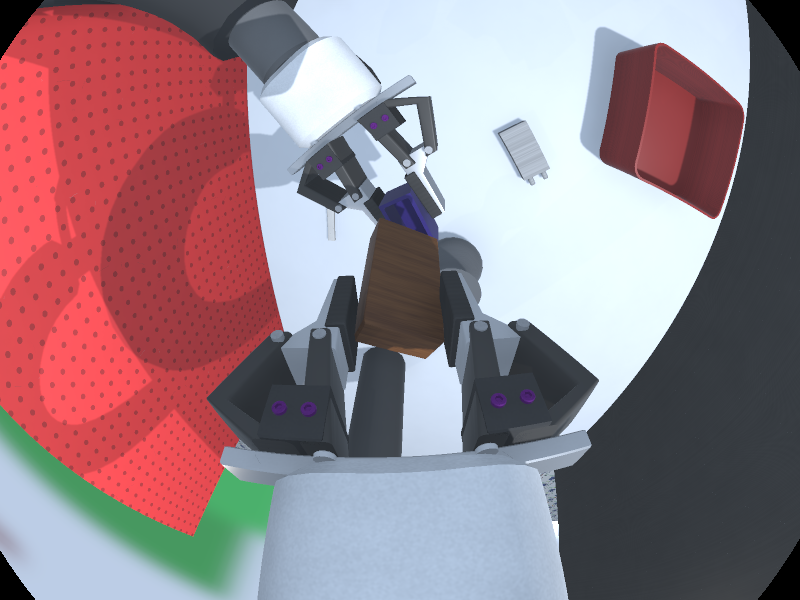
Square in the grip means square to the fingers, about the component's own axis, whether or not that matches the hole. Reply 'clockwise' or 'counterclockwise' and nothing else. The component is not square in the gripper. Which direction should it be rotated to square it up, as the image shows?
counterclockwise
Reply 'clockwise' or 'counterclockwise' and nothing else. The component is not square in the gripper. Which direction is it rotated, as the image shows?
clockwise
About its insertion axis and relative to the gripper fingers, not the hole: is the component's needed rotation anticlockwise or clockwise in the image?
anticlockwise
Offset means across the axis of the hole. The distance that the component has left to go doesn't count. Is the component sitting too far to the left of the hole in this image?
Yes
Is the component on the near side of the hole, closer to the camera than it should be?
Yes
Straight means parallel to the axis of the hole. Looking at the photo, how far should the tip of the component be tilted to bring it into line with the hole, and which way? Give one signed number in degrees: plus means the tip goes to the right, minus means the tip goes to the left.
6.9°
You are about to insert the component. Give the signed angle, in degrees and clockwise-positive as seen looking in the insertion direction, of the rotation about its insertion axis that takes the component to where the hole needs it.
+38.3°
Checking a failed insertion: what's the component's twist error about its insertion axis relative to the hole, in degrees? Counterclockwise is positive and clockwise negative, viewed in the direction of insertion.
38.3°
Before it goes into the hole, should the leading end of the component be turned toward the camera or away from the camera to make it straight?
away
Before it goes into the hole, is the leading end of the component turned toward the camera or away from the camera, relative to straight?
toward
